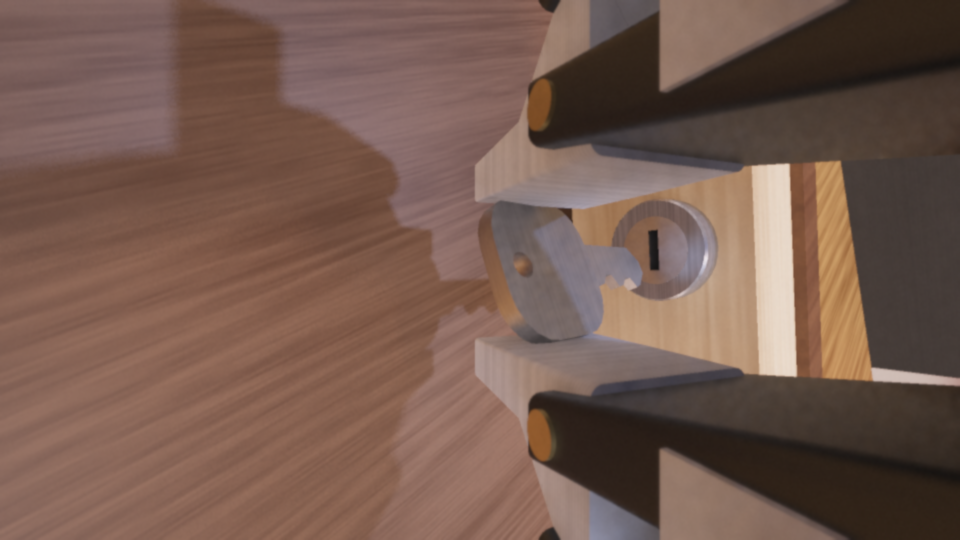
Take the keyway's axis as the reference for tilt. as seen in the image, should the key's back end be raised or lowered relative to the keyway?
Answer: it should be lowered.
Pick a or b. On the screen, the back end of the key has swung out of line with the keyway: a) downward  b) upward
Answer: b
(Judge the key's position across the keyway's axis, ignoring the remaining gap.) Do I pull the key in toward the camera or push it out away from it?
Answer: Pull it in toward the camera, 0.7 mm.
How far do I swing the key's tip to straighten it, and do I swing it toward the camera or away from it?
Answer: 5°, toward the camera
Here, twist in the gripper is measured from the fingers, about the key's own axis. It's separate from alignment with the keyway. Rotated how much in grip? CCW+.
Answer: +22°
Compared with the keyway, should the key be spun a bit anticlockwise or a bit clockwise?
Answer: clockwise
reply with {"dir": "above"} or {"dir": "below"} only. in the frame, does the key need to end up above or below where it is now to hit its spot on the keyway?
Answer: {"dir": "above"}
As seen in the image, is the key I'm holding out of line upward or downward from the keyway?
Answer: downward
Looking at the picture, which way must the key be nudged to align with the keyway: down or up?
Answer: Up
